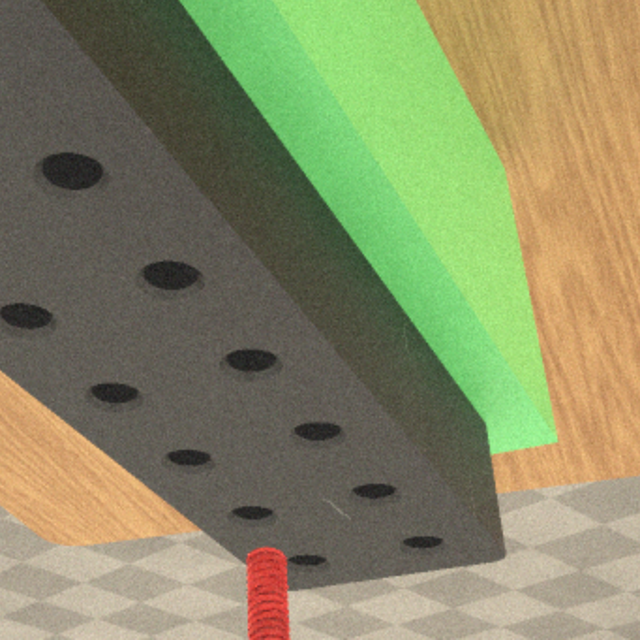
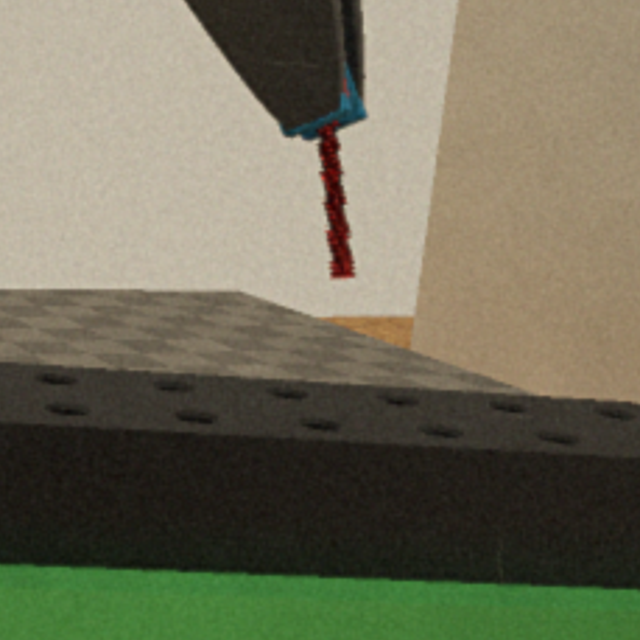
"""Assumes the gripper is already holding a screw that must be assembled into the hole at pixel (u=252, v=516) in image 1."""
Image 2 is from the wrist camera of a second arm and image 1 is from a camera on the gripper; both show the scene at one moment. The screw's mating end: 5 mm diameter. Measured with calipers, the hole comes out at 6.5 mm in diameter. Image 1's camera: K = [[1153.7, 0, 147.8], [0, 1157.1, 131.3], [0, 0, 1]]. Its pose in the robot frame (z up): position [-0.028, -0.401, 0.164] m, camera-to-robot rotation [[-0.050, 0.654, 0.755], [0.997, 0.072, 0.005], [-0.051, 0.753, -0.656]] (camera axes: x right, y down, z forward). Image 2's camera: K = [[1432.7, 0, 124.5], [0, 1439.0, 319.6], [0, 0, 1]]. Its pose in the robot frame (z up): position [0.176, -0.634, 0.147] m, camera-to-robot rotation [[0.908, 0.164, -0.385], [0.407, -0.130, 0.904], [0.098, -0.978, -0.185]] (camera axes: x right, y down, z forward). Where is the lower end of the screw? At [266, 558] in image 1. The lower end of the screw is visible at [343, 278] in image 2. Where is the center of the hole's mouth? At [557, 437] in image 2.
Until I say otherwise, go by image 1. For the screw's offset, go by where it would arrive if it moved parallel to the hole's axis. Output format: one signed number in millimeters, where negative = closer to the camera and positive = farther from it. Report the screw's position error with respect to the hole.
-40.8
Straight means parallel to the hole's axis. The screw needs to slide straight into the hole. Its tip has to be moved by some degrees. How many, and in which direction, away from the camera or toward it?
14 degrees, toward the camera.
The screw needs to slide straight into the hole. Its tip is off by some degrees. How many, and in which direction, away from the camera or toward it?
14 degrees, away from the camera.
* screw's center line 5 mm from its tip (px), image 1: [267, 595]
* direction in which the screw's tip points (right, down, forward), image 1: [0.05, -0.58, 0.82]
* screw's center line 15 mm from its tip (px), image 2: [334, 195]
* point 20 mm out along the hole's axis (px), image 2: [574, 325]
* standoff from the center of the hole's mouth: 22.4 mm
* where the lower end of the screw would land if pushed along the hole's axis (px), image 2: [327, 398]
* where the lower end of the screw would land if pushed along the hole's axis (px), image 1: [263, 392]
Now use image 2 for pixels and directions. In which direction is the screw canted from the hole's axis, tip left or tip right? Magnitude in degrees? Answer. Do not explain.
14° right
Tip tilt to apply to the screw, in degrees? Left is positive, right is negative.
+14°
